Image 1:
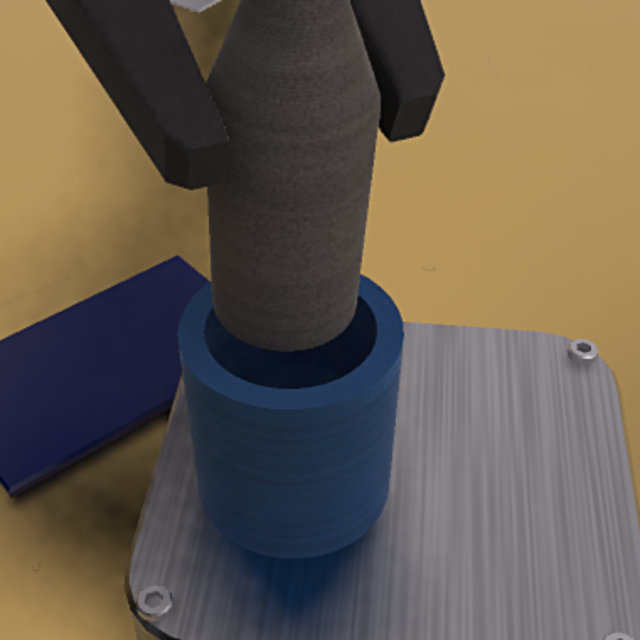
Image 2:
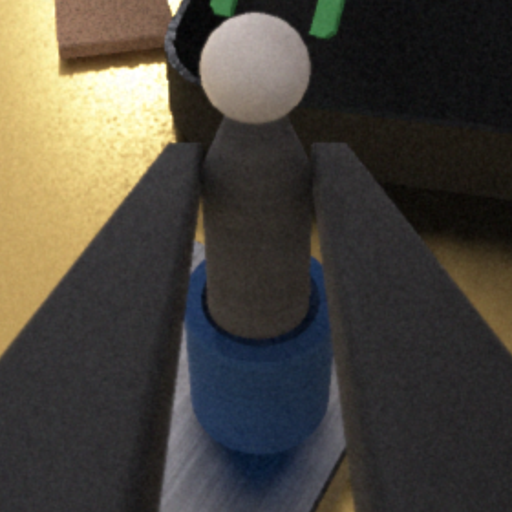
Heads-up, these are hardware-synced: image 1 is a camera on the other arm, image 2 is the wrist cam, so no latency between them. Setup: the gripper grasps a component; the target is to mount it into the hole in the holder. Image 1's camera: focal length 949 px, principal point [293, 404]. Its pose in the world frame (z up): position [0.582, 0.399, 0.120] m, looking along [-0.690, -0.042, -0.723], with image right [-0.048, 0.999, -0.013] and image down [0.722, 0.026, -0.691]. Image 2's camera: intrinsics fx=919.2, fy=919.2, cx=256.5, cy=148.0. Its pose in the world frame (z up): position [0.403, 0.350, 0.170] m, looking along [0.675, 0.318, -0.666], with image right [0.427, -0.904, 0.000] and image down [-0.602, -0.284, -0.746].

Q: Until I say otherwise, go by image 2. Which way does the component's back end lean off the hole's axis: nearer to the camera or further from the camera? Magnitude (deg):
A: 6 degrees further
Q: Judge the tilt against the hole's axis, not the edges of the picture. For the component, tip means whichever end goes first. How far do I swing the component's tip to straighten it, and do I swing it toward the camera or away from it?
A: 6°, away from the camera
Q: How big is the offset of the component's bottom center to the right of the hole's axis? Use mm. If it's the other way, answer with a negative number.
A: -0.3
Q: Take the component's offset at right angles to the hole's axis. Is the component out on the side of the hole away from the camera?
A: No
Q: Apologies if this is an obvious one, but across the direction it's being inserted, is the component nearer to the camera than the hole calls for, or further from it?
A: nearer
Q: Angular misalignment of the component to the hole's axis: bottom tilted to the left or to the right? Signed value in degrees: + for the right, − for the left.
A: 1
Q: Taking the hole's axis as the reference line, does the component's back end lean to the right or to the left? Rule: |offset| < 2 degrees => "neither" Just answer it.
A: neither
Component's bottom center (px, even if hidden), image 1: [284, 300]
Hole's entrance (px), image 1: [290, 327]
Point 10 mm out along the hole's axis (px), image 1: [289, 261]
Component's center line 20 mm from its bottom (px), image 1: [289, 163]
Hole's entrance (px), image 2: [260, 297]
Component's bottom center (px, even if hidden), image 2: [258, 302]
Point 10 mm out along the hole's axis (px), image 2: [260, 259]
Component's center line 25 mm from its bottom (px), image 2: [256, 188]
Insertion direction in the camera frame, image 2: [0.00, 0.75, 0.67]
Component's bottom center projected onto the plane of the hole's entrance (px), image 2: [258, 309]
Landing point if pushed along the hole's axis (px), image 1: [284, 313]
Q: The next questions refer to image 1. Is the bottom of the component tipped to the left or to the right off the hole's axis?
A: Left
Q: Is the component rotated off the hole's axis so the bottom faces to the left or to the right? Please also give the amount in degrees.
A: 3 degrees left
